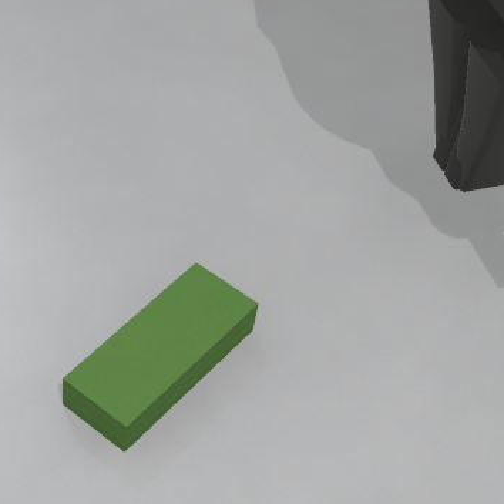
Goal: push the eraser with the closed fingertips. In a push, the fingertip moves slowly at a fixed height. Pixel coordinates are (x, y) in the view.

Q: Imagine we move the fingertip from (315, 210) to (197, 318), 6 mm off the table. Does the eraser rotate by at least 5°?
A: No
